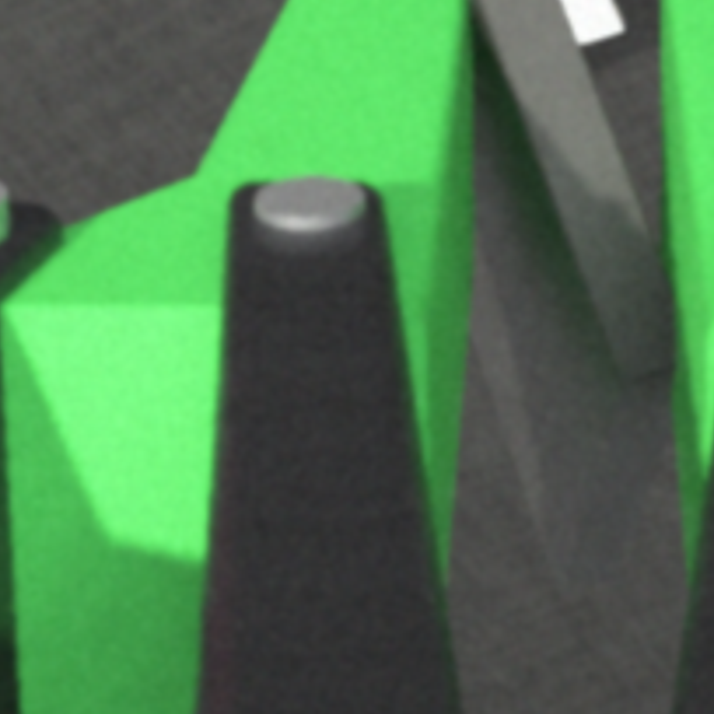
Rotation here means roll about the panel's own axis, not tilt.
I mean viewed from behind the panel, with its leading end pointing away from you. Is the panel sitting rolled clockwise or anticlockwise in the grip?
anticlockwise
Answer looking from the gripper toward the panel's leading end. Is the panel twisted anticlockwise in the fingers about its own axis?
yes
